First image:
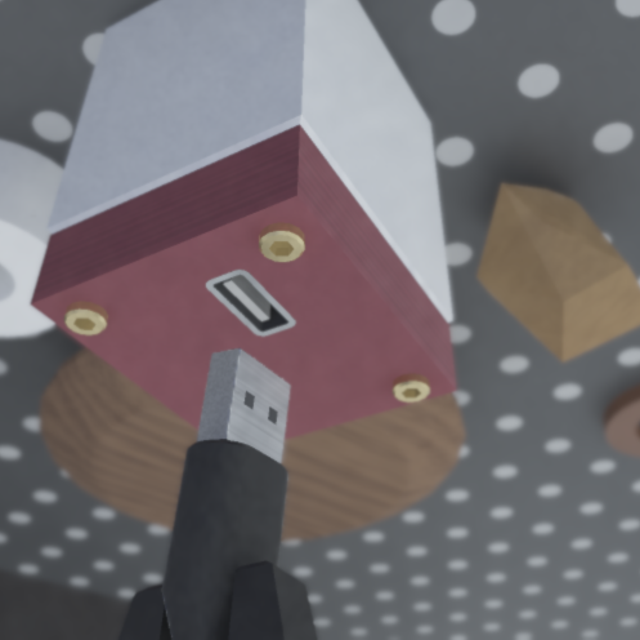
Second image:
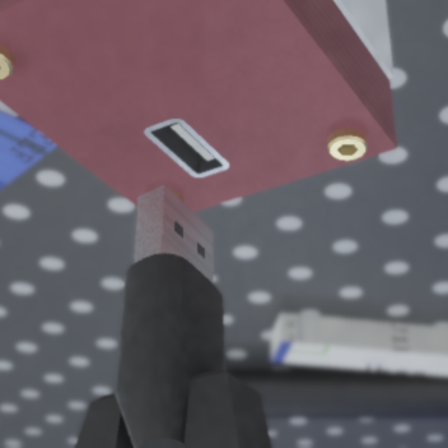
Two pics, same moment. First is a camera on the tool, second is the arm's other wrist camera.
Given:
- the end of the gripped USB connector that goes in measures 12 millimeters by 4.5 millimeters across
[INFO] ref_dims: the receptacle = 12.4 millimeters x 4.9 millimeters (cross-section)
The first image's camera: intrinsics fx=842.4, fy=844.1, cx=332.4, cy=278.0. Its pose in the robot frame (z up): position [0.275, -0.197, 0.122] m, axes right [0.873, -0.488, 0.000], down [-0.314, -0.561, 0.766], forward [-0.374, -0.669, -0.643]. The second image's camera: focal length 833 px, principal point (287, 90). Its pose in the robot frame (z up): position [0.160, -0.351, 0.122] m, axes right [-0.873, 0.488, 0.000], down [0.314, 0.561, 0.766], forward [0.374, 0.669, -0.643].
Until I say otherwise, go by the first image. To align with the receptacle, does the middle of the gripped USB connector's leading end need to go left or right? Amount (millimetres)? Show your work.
Tip at (252, 368), receptacle at (251, 304)
Gap along the axis ≈ 10.8 mm
Pushed straight in, it lands at (257, 302)
Its miss has a component of 5.3 px right
Scale that way ≈ 7.3 px/mm
Offset = 5.3 / 7.3 = 0.7 mm
Final answer: Left, 0.7 mm

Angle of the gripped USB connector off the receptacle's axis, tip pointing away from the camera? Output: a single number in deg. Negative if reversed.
-10

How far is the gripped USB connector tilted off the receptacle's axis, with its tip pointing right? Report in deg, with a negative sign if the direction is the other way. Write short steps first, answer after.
Tip at (252, 368)
30 mm back along its center line: (216, 615)
If it were straight, that would be at (235, 604)
The difference has a component of 17.9 px left
At about 9.24 px/mm, that's 17.9 / 9.24 = 1.9 mm
Its back end leans asin(1.9 / 30) = 4° that way, so its tip points right
Final answer: 4
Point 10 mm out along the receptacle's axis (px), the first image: (247, 364)
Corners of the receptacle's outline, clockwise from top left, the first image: (211, 284), (241, 273), (290, 322), (261, 332)
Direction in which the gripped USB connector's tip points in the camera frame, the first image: [0.09, -0.86, 0.50]
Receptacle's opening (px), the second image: (187, 149)
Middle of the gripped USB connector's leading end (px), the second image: (176, 214)
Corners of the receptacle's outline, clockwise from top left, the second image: (149, 131), (177, 121), (224, 165), (197, 174)
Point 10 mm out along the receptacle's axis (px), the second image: (182, 207)
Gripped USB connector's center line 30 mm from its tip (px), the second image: (172, 418)
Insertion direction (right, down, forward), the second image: [0.00, -0.77, 0.64]
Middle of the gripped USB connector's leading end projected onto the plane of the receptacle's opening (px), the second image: (182, 150)

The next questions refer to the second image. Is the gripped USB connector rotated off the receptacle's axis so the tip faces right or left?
Left

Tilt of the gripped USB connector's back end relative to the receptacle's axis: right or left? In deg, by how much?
Right, 3°
